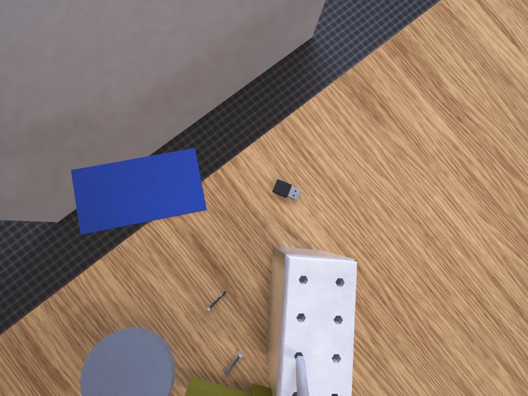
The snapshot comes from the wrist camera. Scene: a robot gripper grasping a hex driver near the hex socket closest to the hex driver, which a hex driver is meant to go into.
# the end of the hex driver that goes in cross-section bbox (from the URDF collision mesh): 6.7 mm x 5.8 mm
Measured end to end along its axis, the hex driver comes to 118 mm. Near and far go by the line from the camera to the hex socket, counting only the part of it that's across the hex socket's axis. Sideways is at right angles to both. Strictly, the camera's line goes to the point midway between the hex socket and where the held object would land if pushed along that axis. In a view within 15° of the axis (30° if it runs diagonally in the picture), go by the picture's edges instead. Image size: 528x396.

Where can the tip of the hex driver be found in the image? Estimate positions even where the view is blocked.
[300, 359]
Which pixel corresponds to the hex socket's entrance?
[298, 356]
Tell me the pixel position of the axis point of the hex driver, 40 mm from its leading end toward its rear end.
[302, 390]
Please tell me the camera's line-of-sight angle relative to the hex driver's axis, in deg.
22.0°
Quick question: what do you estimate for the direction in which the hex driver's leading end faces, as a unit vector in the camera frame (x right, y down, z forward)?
[0.09, 0.12, 0.99]
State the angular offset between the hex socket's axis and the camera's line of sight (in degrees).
24.6°
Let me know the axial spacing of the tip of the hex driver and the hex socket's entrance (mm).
5 mm
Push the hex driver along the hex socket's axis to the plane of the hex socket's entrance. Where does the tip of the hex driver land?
[298, 356]
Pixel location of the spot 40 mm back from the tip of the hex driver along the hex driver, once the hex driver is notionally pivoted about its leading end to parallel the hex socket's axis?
[313, 391]
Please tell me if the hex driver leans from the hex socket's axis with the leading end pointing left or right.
Right
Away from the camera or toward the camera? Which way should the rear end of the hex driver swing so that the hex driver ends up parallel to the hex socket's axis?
Away
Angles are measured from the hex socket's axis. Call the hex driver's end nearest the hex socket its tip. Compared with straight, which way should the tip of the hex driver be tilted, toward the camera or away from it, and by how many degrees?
Toward the camera, 4.5°
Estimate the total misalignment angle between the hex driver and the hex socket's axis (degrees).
9.1°
